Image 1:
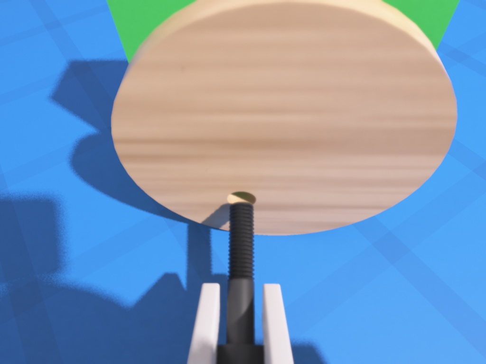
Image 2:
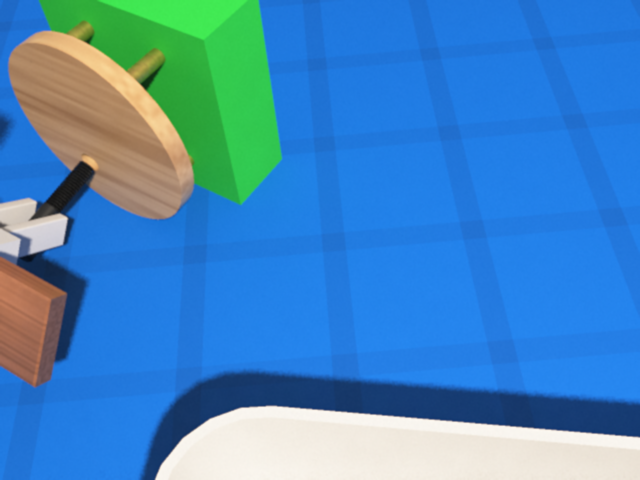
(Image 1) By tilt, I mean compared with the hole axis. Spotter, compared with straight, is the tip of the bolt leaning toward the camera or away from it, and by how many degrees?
Toward the camera, 7°
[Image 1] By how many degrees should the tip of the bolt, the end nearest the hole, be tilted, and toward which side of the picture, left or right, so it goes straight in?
2° to the right
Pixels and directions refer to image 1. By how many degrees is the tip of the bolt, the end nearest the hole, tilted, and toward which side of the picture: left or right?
2° to the left
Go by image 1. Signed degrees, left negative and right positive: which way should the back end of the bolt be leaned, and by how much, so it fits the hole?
-2°
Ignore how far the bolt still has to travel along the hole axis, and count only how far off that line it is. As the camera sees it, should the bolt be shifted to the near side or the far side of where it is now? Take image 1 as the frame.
the near side
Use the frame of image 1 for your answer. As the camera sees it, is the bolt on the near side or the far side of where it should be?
the far side
